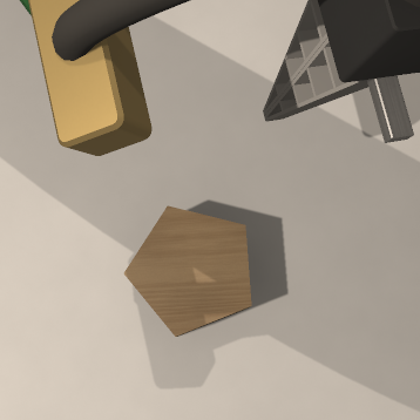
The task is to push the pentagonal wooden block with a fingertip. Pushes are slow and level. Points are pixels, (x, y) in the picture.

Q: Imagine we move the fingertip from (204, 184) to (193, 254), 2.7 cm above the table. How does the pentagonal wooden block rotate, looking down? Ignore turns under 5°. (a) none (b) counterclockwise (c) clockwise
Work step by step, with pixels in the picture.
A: In the picture, it goes mostly down.
The center of mass is at (193, 271).
The push's line passes through the center of mass.
Pushing down, through the center of mass, slides it with almost no turn.
Answer: a
